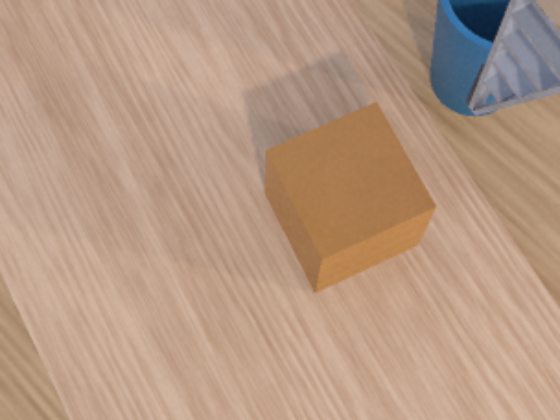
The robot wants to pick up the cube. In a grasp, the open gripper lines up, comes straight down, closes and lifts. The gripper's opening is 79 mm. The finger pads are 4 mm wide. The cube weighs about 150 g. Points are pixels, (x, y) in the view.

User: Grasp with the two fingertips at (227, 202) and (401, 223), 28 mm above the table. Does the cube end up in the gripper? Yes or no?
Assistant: No
